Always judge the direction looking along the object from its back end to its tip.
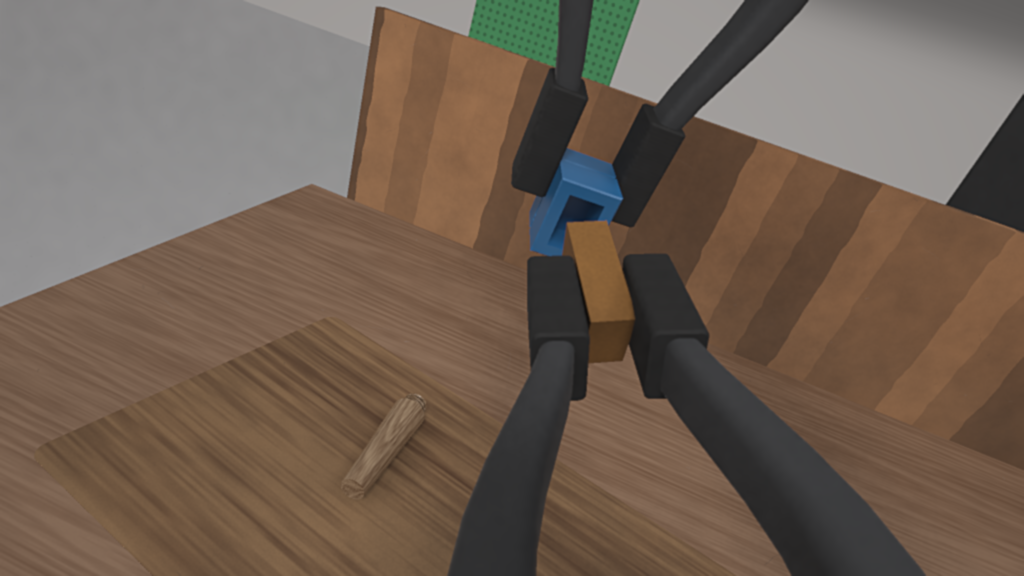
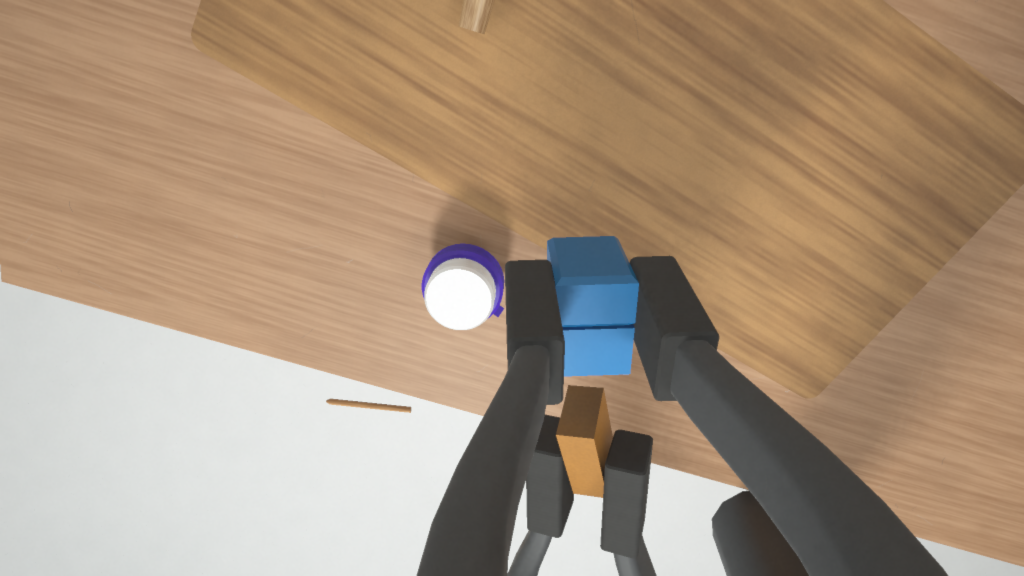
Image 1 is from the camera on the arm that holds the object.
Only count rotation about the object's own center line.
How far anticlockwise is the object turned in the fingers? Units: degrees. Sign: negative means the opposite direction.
-3
